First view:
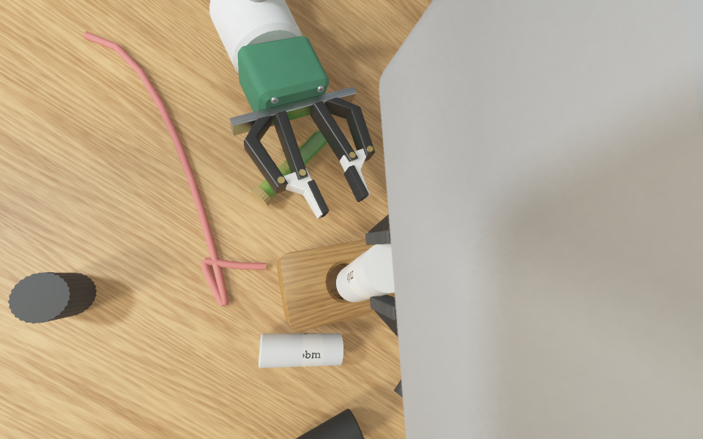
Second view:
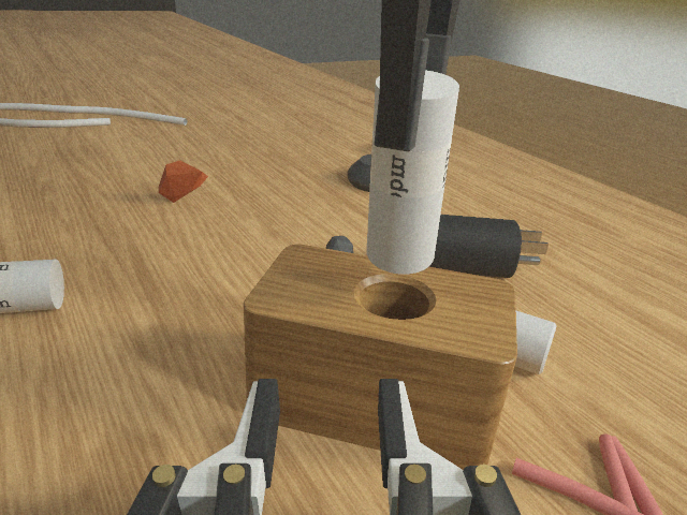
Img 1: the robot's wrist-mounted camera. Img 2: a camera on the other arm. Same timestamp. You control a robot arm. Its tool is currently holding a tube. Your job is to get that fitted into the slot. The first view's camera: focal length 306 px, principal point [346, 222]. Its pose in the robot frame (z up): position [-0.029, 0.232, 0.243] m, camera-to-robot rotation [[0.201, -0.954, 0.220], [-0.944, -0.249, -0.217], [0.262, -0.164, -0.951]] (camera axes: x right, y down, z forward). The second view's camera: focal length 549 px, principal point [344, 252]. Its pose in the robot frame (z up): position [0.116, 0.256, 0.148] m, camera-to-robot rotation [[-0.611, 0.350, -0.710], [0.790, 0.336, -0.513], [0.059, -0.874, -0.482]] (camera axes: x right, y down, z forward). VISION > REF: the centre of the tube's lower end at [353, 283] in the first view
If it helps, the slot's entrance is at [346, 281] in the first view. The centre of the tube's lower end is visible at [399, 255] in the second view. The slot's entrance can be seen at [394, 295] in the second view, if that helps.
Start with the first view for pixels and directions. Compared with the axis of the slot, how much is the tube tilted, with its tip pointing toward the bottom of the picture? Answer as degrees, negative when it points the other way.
8

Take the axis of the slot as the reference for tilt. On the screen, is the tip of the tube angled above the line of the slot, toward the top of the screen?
No

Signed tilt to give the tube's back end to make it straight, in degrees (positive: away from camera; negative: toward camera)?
+2°

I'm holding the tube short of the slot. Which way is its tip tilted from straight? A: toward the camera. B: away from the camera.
B

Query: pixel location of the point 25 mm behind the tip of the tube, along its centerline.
[365, 277]

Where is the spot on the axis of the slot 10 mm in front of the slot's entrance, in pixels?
[350, 281]

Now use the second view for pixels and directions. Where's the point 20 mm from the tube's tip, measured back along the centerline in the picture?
[405, 203]

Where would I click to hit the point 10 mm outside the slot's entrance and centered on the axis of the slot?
[398, 269]

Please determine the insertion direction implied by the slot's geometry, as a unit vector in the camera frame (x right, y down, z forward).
[-0.06, 0.87, 0.48]

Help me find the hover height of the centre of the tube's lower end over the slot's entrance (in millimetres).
15.0

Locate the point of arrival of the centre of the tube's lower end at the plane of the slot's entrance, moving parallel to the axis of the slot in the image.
[395, 293]

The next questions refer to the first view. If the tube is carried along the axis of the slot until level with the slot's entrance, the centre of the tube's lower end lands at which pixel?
[346, 283]
